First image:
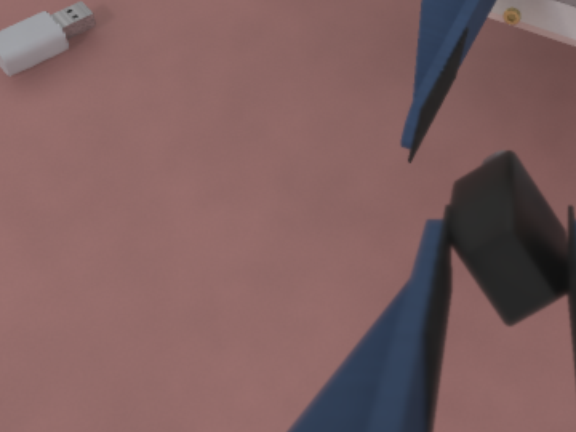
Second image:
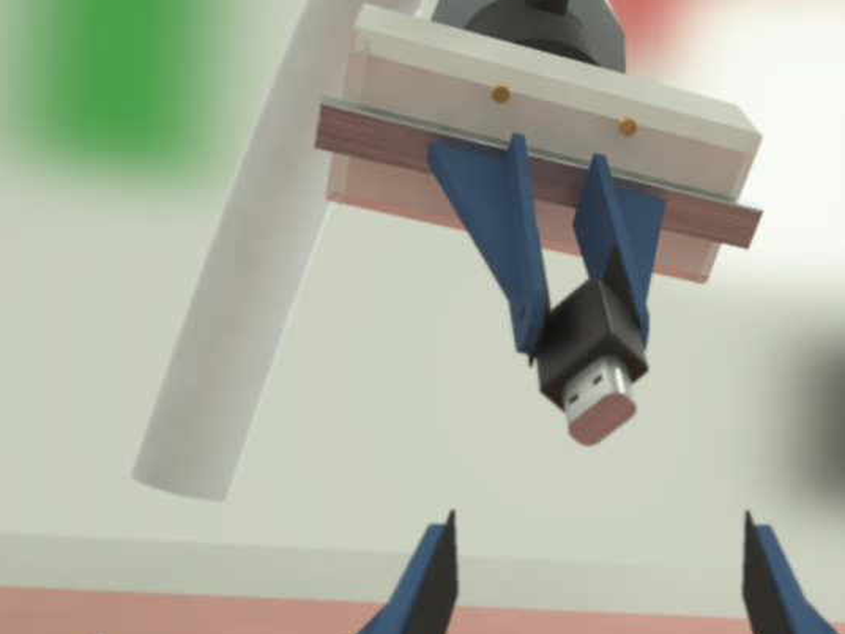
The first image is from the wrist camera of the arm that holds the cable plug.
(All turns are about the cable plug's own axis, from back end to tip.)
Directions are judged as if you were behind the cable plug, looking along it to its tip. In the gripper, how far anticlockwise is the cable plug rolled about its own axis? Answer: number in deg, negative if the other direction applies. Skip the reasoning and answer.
32
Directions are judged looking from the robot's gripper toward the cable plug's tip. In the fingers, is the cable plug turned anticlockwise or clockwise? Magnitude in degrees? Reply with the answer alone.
anticlockwise, 32 deg
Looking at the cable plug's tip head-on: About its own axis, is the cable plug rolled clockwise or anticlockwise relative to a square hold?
clockwise
